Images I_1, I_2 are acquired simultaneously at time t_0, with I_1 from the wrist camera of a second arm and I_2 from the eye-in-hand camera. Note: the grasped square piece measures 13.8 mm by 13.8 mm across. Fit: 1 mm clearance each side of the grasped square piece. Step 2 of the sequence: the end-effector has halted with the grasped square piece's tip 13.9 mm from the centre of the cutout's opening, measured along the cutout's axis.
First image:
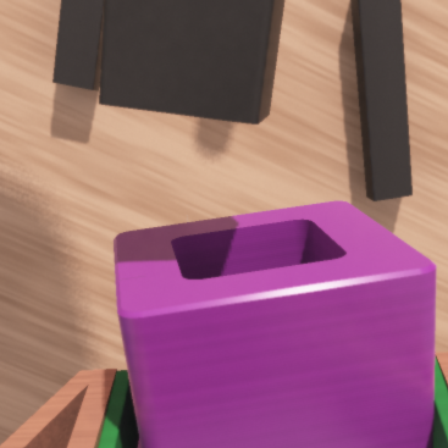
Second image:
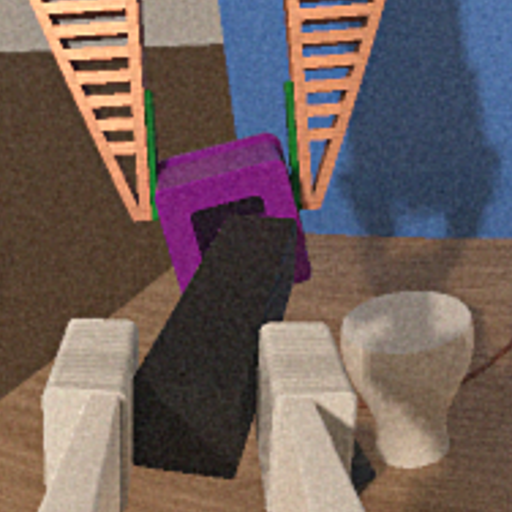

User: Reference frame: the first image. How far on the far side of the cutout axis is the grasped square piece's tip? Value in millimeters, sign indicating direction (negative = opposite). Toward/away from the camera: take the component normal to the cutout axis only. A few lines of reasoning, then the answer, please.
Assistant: The first image: tip at (190, 109), cutout at (252, 246)
The second image: tip at (260, 249), cutout at (234, 237)
Let g be the gap along the axis, d the offset away from the first image's camera, and s the offset to the right in the first image
s ≈ -4.6 mm
In the first image it looks 13.0 mm out along the axis: 0.96 g + 0.28 d + 0.01 s = 13.0
In the second image it looks 3.1 mm out along the axis: 0.29 g + 0.96 d - 0.03 s = 3.1
Solving: g = 13.9 mm, d = -1.1 mm
So: -1.1
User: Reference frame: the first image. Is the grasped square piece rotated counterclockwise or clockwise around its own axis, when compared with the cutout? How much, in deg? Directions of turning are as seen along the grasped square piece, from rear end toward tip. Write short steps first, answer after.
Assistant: Across its tip, its midline runs from (117, 100) to (264, 119)
Matched to the cutout, that would run from (115, 101) to (263, 117)
So it's rolled about 16° clockwise
So: clockwise, 16 degrees
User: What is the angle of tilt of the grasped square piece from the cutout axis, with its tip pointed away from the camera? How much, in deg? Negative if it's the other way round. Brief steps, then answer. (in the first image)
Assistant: If it were straight, the grasped square piece would be seen about 84° from end-on
It's seen about 86° from end-on
Its rear end leans 86 - 84 = 2° away from the camera, so its tip points towards the camera
So: -2
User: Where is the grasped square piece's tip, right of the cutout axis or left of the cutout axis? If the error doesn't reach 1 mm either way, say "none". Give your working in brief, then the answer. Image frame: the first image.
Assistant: Tip at (190, 109), cutout at (252, 246)
Gap along the axis ≈ 13.9 mm
Pushed straight in, it lands at (207, 255)
Its miss has a component of 45.6 px left
Scale that way ≈ 9.96 px/mm
Offset = 45.6 / 9.96 = 4.6 mm
So: left
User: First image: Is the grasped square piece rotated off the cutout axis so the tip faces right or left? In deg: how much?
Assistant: left, 13 degrees
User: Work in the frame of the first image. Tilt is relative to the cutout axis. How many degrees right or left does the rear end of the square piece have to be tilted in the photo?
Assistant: 13° left.
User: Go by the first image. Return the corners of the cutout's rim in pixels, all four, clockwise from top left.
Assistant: (169, 238), (308, 217), (351, 256), (183, 282)
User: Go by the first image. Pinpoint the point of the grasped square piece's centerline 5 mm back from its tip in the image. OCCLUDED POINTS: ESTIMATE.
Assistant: (196, 50)
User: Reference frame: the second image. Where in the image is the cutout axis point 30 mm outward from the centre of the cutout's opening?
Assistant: (242, 285)
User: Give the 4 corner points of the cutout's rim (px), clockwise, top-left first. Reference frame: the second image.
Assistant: (188, 212), (261, 193), (279, 261), (207, 280)
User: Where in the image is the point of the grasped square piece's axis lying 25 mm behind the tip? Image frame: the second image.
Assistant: (239, 301)
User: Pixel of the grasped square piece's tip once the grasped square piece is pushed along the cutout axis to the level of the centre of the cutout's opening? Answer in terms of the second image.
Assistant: (255, 229)
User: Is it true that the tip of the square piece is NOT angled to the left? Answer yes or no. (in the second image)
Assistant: yes
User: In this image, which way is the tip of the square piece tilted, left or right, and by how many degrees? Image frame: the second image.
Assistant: Right, 13 degrees
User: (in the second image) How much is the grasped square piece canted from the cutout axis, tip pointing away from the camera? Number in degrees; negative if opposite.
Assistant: -1
